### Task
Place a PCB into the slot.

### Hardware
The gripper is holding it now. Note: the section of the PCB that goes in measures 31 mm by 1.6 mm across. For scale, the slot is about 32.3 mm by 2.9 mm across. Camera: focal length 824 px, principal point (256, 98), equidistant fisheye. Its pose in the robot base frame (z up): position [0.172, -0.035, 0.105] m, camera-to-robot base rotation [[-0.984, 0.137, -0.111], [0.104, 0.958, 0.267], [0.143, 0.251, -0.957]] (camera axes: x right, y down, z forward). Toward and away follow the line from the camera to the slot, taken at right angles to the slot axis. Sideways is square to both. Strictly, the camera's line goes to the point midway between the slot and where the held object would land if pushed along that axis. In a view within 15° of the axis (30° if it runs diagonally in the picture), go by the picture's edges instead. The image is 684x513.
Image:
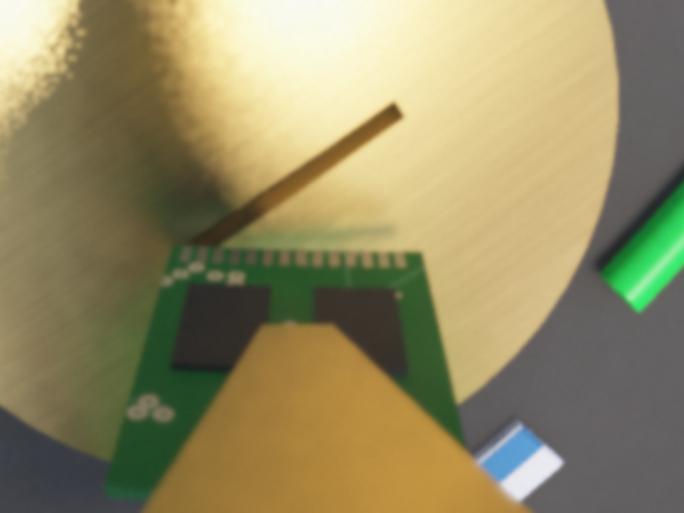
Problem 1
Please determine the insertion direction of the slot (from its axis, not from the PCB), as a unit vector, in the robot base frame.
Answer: [0.00, 0.00, -1.00]
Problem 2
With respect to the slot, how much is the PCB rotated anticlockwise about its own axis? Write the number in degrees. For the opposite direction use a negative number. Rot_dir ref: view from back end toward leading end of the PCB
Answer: -33.8
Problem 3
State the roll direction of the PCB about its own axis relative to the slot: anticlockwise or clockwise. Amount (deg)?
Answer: clockwise, 33.8 deg
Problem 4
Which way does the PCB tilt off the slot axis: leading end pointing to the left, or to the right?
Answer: right
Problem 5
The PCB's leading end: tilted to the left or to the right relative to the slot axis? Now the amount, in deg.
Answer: right, 12.6 deg
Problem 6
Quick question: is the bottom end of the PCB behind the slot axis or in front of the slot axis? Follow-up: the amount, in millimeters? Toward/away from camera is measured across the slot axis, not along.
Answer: behind, 6.9 mm
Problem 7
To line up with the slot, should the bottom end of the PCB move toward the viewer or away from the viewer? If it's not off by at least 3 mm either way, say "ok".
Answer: toward
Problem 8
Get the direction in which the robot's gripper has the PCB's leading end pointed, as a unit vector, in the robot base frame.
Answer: [-0.21, -0.08, -0.98]
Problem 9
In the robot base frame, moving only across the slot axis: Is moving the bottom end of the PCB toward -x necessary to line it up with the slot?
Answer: yes
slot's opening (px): (295, 181)
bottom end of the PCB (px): (297, 254)
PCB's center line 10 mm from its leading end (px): (296, 299)
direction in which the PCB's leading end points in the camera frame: [0.06, -0.35, 0.94]
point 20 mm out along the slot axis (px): (331, 248)
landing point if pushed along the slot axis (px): (290, 238)
